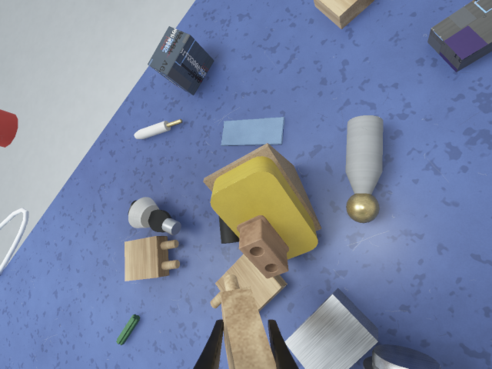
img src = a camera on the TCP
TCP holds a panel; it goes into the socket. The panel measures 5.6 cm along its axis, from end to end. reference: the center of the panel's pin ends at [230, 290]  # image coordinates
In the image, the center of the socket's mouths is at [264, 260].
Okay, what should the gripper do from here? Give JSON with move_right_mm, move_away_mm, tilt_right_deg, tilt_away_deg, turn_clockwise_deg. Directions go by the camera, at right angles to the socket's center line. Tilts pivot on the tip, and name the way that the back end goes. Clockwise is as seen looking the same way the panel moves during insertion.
{"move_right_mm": 19.0, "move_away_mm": -3.4, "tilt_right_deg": -15, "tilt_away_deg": 9, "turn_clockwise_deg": -33}
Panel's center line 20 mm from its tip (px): [238, 321]
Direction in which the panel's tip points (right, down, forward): [-0.23, -0.42, 0.88]
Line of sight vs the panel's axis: 47.6°
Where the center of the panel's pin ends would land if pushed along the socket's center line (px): [233, 263]
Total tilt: 17.4°
